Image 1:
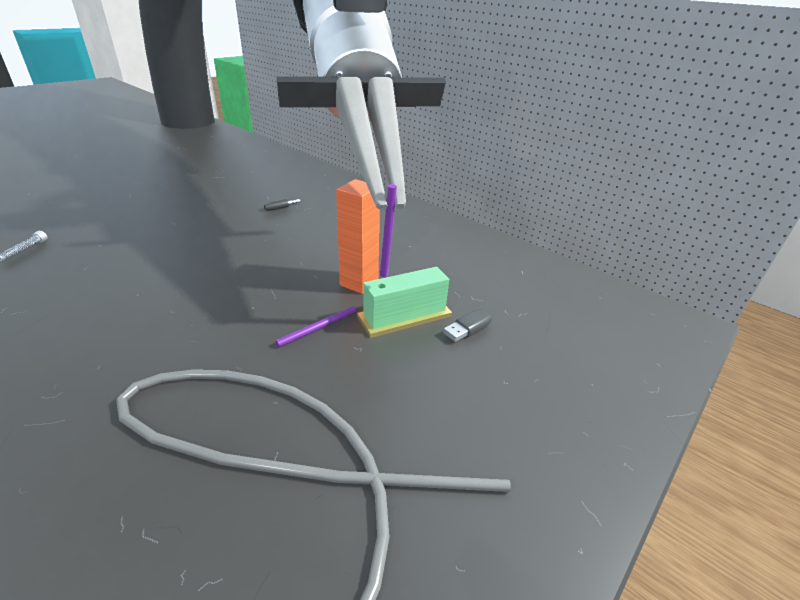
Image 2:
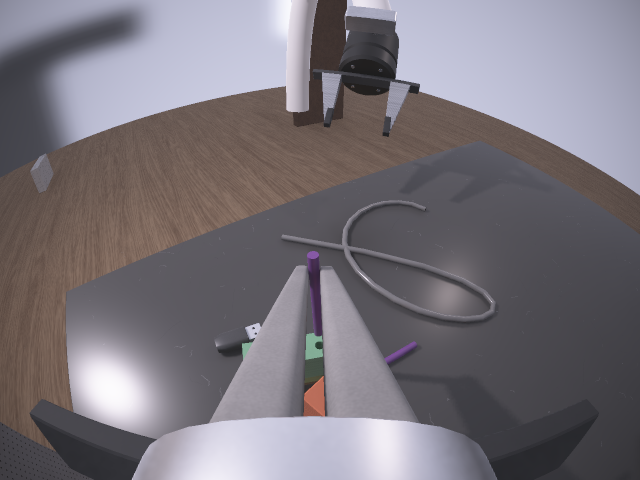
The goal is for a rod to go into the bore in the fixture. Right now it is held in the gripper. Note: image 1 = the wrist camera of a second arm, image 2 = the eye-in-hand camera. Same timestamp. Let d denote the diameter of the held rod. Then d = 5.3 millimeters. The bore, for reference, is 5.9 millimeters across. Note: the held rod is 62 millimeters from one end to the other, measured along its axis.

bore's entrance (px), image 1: (381, 285)
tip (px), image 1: (383, 275)
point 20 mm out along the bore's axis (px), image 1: (382, 260)
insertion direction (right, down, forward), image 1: [-0.05, 0.81, 0.58]
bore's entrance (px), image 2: (319, 345)
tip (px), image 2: (318, 332)
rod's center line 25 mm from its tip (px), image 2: (316, 307)
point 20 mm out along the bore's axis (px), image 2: (320, 327)
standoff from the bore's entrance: 10 mm
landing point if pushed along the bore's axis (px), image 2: (318, 341)
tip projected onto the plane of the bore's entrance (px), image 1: (383, 288)

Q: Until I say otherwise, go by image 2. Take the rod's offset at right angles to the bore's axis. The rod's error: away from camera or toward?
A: Away from the camera.

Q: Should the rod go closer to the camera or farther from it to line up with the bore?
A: Closer

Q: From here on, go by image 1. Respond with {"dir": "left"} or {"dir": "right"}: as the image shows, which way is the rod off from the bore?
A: {"dir": "right"}

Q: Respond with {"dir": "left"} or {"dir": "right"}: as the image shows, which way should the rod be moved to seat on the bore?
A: {"dir": "left"}
